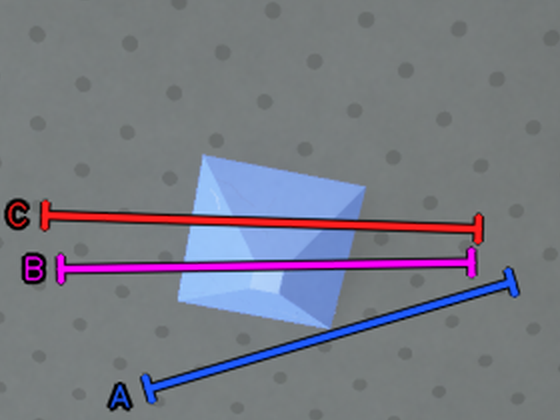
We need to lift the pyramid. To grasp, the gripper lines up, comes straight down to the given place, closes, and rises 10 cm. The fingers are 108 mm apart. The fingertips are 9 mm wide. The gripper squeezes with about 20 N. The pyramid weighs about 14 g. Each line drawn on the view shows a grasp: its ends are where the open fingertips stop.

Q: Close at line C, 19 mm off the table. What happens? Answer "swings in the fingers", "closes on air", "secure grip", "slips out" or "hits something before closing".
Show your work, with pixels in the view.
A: Open fingertips: (45, 215) and (478, 229)
Way in: clear.
Between the pads: nothing. They close 4 mm short of it.
Answer: closes on air
